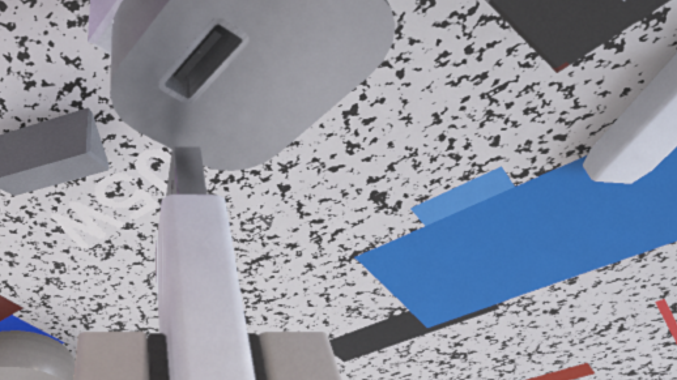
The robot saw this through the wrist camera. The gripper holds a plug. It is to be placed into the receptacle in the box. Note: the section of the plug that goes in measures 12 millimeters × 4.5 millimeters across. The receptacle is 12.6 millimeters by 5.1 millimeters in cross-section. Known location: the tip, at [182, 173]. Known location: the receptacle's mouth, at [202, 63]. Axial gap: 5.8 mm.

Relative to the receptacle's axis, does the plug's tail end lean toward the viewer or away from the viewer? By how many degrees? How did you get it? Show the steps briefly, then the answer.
Tip at [182, 173]
30 mm back along its center line: [198, 326]
If it were straight, that would be at [194, 329]
The difference has a component of 2.6 px toward the viewer
At about 3.94 px/mm, that's 2.6 / 3.94 = 0.7 mm
Its tail end leans asin(0.7 / 30) = 1° that way, so its tip points away from the viewer
Final answer: 1° toward

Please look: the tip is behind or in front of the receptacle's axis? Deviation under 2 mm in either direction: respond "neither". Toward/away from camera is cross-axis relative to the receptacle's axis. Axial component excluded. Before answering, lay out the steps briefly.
Tip at [182, 173], receptacle at [202, 63]
Gap along the axis ≈ 5.8 mm
Pushed straight in, it lands at [180, 149]
Its miss has a component of 82.6 px away from the viewer
Scale that way ≈ 4.98 px/mm
Offset = 82.6 / 4.98 = 16.6 mm
Final answer: Behind

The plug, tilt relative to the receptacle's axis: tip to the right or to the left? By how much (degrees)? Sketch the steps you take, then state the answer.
Tip at [182, 173]
30 mm back along its center line: [198, 326]
If it were straight, that would be at [194, 329]
The difference has a component of 4.6 px to the right
At about 7.52 px/mm, that's 4.6 / 7.52 = 0.6 mm
Its tail end leans asin(0.6 / 30) = 1° that way, so its tip points to the left
Final answer: 1° left

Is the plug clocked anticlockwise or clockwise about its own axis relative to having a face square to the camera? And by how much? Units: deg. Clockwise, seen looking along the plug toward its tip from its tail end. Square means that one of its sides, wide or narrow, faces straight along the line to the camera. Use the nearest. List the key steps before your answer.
Across its tip, its midline runs from [168, 173] to [195, 174]
Square to the camera, that would run from [168, 175] to [196, 172]
So it's rolled about 11° clockwise
Final answer: 11° clockwise

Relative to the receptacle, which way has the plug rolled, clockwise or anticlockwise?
Anticlockwise
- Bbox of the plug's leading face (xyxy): [165, 145, 200, 199]
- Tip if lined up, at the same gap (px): [205, 87]
